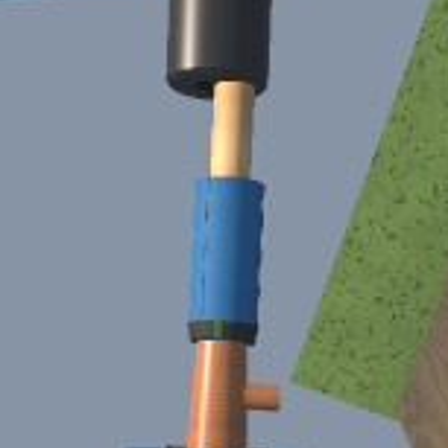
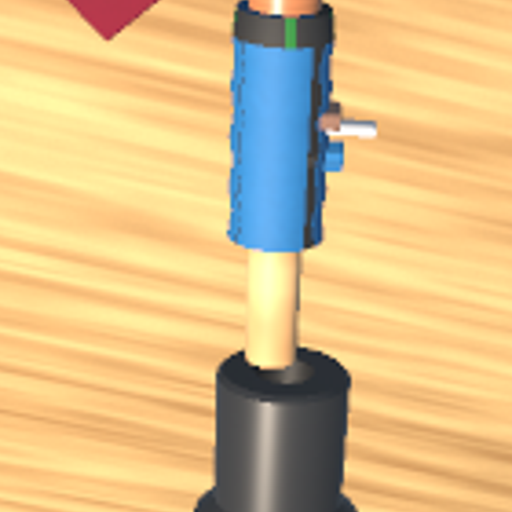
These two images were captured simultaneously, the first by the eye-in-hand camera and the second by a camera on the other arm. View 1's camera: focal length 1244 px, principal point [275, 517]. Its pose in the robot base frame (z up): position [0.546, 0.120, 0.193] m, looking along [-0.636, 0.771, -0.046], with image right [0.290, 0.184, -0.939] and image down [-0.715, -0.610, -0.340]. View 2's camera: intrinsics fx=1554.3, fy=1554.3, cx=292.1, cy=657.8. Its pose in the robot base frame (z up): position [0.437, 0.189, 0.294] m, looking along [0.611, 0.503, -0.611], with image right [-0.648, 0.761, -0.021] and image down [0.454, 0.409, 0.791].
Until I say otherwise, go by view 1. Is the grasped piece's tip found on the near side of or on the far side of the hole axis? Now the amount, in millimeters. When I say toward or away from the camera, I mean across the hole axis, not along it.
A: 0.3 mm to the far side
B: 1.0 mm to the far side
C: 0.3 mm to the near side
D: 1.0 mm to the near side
D
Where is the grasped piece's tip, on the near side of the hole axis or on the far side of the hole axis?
near side
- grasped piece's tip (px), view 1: [234, 87]
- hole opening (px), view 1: [217, 87]
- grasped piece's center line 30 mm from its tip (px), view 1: [219, 396]
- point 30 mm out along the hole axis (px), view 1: [204, 395]
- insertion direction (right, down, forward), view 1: [0.04, -1.00, -0.04]
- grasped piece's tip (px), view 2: [270, 357]
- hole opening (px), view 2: [284, 370]
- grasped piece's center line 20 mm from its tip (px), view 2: [281, 81]
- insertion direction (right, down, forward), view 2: [-0.05, 0.82, 0.57]
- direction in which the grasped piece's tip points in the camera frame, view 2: [-0.04, 0.82, 0.58]
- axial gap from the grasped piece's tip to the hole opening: 0.2 mm
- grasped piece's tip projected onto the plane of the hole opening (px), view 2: [270, 359]
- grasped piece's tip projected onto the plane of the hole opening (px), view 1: [235, 85]
